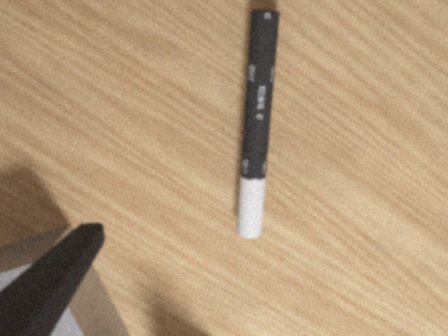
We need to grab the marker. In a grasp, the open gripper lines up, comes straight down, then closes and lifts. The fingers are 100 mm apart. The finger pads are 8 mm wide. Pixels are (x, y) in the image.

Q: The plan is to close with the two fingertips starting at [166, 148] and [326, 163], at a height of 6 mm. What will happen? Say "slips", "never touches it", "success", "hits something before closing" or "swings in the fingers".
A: success
